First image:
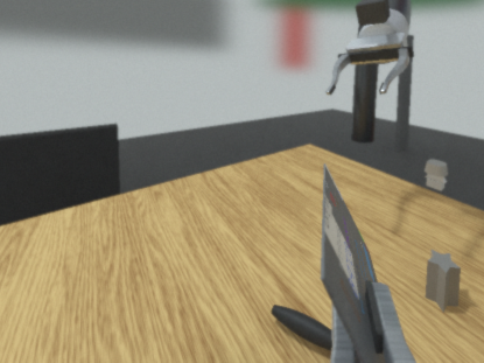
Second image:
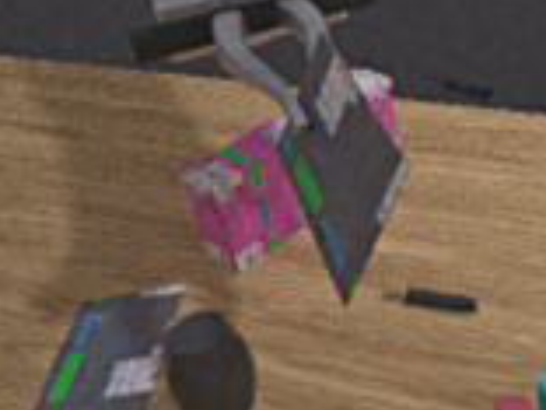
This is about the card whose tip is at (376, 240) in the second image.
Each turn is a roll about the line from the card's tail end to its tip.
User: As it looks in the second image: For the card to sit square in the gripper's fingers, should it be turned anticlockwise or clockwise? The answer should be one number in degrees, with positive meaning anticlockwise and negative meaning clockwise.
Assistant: 29
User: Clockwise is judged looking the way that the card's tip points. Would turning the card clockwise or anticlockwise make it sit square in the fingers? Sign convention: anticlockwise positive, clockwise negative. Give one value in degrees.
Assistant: -29
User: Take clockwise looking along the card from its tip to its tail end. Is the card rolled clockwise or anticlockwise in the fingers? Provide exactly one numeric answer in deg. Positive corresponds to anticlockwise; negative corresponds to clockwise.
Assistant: -29
